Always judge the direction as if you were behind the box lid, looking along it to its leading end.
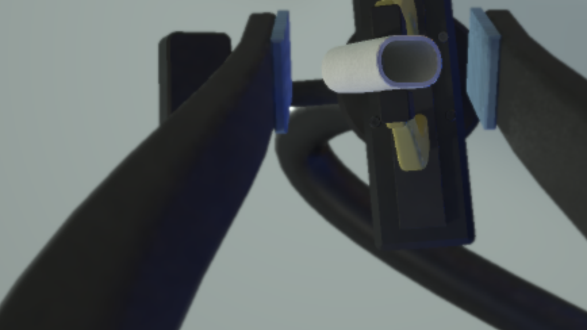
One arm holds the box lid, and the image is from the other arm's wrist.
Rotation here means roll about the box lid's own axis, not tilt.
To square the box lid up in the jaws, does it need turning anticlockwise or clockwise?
Clockwise
